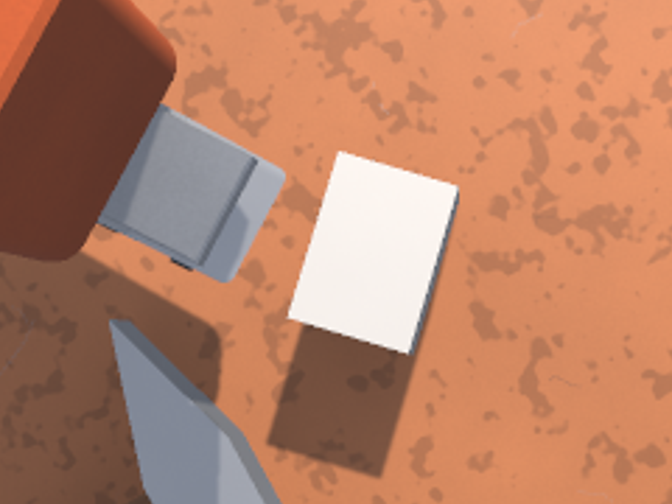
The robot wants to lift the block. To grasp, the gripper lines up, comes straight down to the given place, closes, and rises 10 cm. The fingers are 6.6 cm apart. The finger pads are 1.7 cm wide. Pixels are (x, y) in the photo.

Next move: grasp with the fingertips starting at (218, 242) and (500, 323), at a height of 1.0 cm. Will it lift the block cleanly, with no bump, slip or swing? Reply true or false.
true
